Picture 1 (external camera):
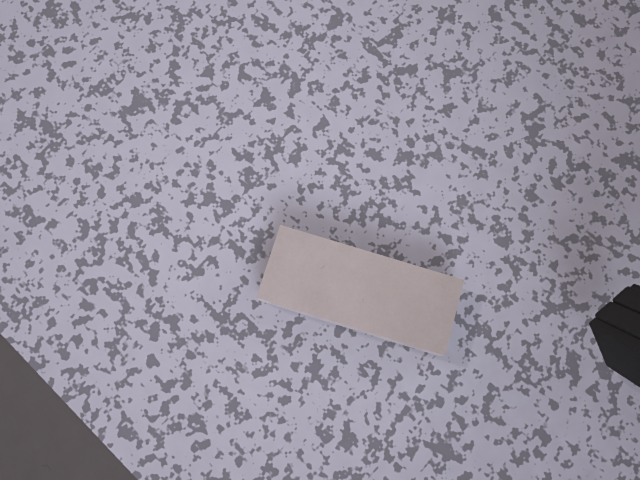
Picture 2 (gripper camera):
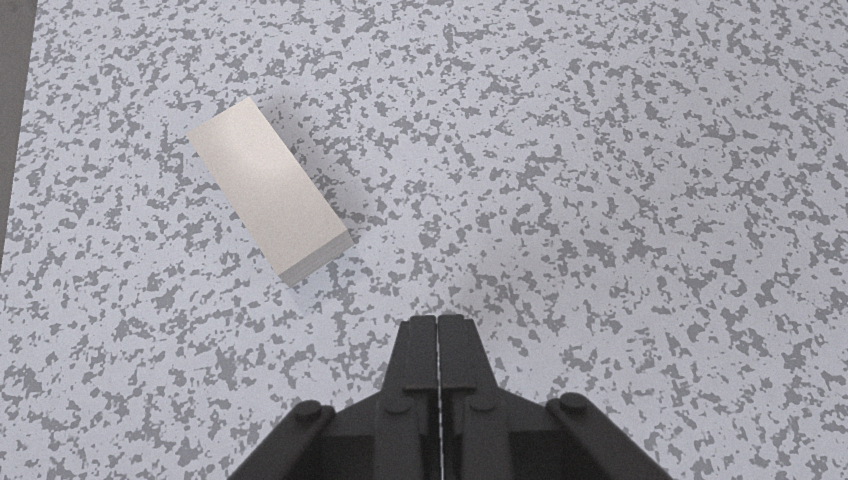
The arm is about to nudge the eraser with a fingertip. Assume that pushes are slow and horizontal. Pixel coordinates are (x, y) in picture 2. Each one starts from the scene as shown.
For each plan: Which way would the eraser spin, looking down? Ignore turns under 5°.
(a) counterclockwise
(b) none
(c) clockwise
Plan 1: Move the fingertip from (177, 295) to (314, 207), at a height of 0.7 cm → a
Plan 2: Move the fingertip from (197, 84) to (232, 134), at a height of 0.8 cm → b
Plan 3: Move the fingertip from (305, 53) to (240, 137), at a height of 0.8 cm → a
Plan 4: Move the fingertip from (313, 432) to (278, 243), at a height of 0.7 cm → b
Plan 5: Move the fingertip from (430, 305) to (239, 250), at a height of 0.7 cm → c
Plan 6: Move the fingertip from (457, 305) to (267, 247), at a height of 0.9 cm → c
